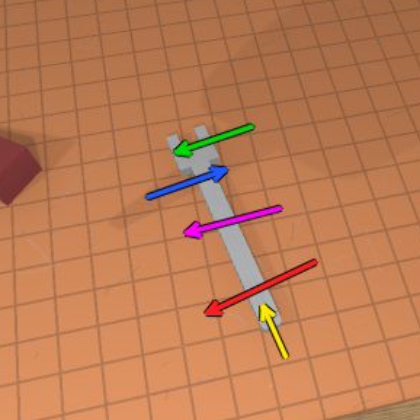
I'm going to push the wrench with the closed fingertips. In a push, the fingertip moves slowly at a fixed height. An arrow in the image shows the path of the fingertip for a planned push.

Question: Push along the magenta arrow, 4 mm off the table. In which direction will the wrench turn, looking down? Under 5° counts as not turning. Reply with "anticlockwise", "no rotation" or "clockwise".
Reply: clockwise
